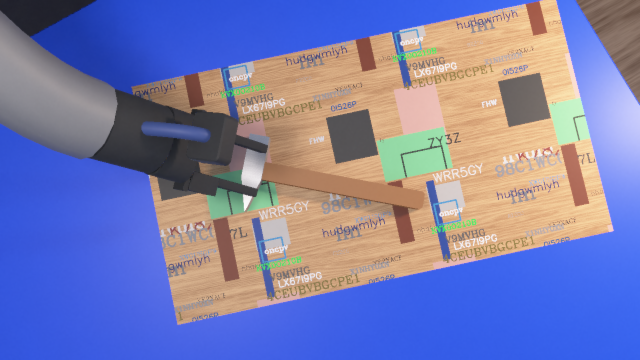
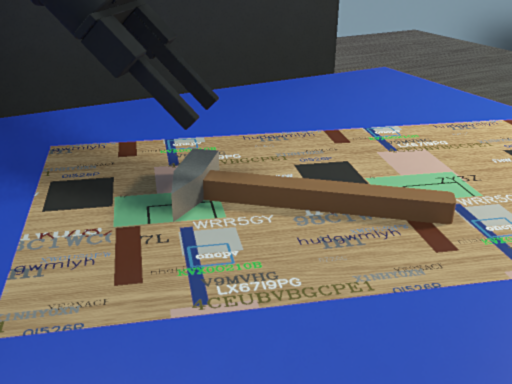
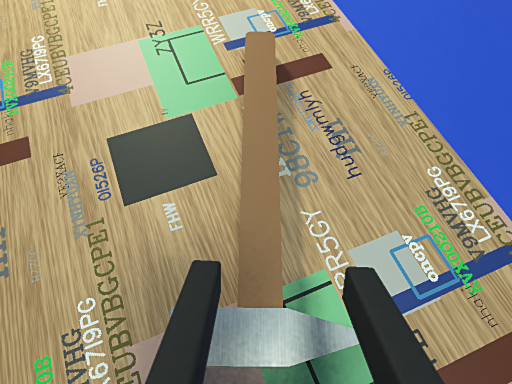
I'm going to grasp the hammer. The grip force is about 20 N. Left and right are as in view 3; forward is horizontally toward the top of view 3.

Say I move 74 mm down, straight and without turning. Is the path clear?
No

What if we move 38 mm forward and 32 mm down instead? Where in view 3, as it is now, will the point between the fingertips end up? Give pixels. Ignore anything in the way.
(273, 216)

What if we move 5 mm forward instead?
(281, 265)

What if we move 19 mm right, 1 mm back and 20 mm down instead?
(324, 296)

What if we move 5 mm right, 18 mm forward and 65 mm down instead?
(281, 276)

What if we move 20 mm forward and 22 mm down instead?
(276, 245)

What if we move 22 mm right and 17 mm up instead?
(358, 265)

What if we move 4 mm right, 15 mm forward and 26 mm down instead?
(284, 259)

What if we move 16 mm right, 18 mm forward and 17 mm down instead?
(315, 245)
